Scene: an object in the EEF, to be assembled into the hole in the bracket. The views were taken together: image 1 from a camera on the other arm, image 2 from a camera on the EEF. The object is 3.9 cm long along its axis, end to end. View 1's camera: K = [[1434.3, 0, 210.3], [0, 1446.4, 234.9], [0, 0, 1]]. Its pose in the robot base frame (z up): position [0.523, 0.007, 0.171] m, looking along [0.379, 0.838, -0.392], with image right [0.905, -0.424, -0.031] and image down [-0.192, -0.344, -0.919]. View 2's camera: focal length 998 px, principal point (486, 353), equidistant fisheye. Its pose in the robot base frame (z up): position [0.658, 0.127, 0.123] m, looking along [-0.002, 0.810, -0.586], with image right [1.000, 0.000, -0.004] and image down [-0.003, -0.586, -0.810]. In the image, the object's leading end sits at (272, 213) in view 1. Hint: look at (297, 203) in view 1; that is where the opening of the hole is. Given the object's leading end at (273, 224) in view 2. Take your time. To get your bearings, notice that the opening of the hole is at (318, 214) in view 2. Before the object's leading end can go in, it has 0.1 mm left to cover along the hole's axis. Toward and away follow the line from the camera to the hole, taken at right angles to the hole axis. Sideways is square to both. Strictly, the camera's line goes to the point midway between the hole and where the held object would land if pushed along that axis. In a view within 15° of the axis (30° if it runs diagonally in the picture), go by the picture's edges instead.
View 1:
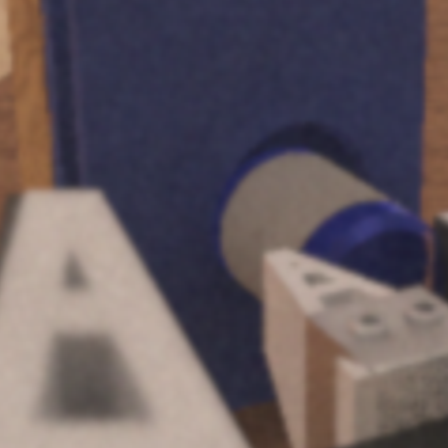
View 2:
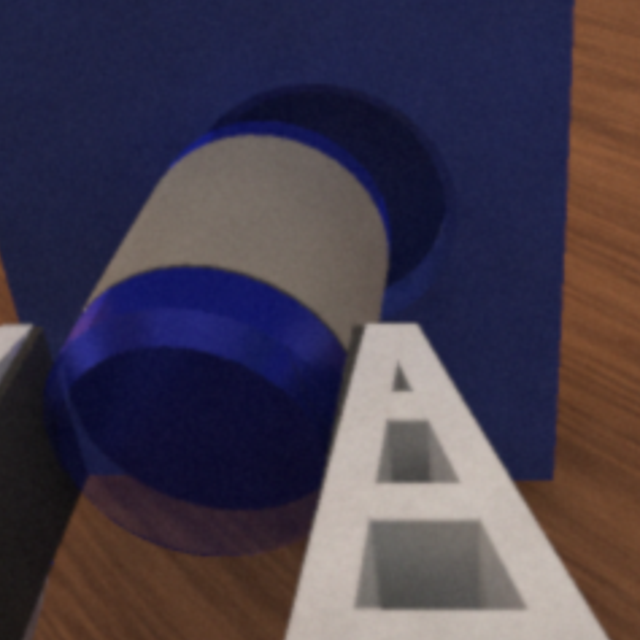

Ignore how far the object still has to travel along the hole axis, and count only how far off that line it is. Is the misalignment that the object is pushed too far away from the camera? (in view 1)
No
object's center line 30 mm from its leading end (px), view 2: (213, 390)
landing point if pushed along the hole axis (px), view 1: (272, 213)
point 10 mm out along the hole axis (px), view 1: (323, 221)
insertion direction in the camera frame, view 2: [0.00, -0.59, 0.81]
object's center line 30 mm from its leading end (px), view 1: (356, 274)
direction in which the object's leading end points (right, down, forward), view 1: [-0.42, -0.34, 0.84]
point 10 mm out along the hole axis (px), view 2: (304, 260)
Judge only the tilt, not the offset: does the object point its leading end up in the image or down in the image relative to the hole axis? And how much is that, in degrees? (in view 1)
0.0°
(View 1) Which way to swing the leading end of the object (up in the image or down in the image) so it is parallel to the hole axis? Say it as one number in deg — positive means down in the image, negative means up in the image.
0.0
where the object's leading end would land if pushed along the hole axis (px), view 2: (273, 223)
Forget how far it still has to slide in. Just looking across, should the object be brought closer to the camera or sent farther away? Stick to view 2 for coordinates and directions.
closer
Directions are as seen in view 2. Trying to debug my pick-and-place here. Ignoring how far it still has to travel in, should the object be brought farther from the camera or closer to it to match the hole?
Closer
